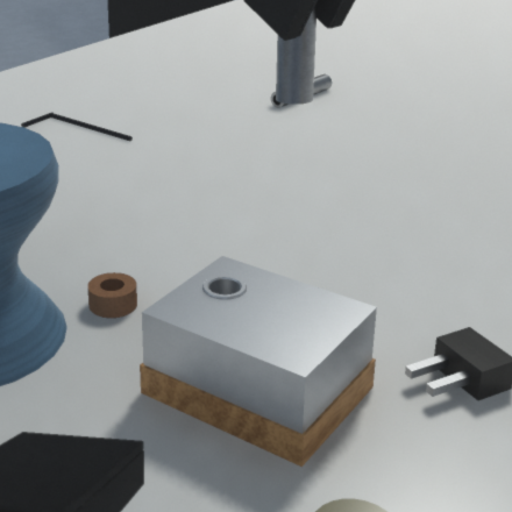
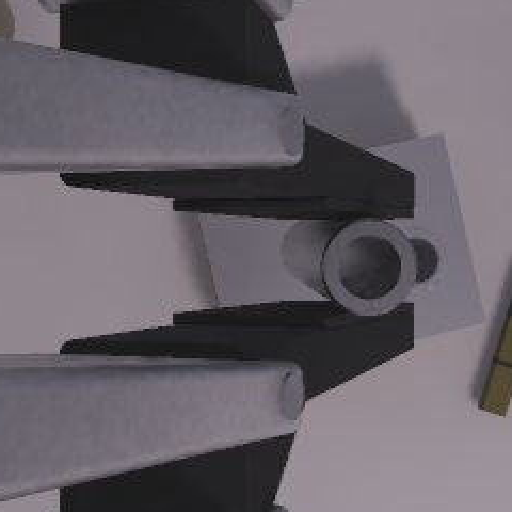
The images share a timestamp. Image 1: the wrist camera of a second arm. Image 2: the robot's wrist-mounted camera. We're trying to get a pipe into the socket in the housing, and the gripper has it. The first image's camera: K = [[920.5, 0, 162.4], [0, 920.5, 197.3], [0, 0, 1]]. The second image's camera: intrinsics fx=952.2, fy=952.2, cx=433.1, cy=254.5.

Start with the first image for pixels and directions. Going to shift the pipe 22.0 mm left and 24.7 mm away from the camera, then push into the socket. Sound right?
No. Swing the pipe's tail end 3° towards the camera, pivoting on its tip. Then make that move, and slide it straight in.
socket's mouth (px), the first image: (224, 285)
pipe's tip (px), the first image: (294, 99)
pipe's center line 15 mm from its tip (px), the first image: (296, 51)
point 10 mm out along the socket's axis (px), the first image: (224, 262)
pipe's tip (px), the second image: (314, 250)
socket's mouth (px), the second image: (416, 260)
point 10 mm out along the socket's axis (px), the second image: (423, 260)
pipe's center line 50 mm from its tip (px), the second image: (363, 265)
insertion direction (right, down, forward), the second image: [-0.20, 0.00, 0.98]
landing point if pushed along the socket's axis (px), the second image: (290, 252)
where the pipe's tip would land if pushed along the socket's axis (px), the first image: (284, 324)

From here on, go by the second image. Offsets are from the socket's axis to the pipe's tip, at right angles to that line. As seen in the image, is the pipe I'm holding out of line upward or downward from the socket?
upward

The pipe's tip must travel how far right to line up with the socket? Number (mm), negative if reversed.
33.0

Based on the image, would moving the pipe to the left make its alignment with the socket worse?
Yes
